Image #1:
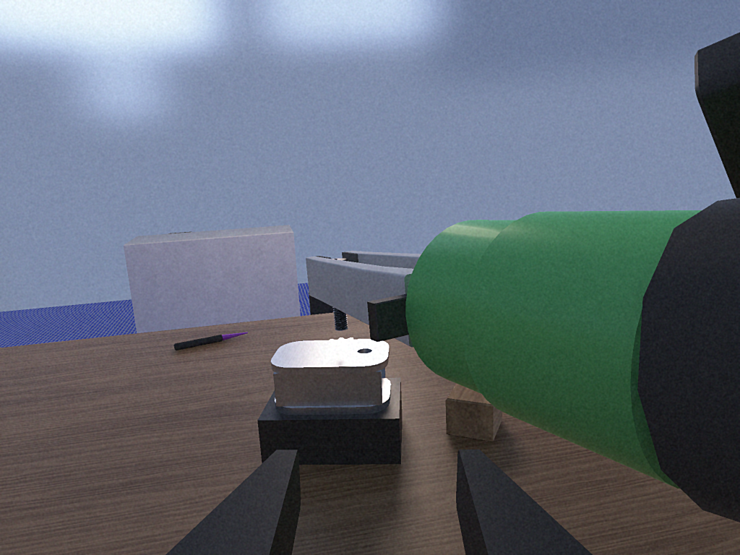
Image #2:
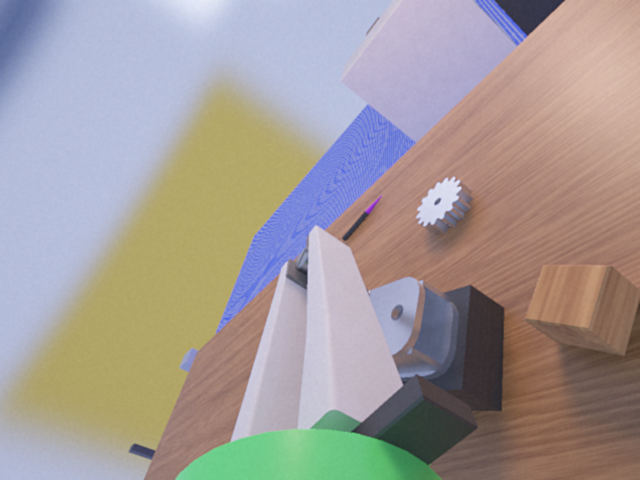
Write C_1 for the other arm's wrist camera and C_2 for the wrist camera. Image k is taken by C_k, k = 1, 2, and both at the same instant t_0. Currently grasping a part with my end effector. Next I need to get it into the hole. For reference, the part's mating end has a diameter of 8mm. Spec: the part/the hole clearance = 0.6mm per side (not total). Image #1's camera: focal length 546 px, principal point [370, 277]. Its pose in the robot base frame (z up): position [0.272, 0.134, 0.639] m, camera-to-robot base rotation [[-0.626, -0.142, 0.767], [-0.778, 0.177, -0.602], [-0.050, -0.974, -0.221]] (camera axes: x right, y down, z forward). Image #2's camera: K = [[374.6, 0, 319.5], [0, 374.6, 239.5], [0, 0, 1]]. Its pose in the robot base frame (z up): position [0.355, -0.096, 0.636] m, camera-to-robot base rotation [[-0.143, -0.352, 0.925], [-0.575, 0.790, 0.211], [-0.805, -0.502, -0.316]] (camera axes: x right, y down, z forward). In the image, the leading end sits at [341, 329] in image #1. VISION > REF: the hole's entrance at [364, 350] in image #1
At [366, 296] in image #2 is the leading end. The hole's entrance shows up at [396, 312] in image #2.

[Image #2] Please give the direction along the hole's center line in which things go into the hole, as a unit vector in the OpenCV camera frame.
[0.81, 0.50, 0.32]
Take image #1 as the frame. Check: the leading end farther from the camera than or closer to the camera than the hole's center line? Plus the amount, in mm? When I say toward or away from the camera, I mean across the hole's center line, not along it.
farther, 8 mm
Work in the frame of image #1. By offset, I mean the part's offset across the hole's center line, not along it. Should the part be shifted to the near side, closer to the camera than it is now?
Yes
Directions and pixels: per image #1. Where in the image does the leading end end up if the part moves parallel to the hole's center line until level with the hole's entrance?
[342, 347]
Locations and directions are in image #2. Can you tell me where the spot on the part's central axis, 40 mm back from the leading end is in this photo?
[305, 257]
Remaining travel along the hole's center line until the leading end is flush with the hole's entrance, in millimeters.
11 mm
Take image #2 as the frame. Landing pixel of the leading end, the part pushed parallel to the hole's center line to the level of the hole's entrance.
[382, 305]
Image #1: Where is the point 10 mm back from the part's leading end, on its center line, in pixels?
[339, 313]
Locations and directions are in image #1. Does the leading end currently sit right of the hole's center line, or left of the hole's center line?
left
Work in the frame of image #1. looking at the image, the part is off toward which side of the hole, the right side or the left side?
the left side
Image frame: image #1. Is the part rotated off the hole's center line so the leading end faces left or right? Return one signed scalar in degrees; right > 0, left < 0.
2
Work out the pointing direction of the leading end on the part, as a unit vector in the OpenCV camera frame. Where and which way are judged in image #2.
[0.81, 0.54, 0.25]
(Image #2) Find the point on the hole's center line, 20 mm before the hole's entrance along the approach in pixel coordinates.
[367, 294]
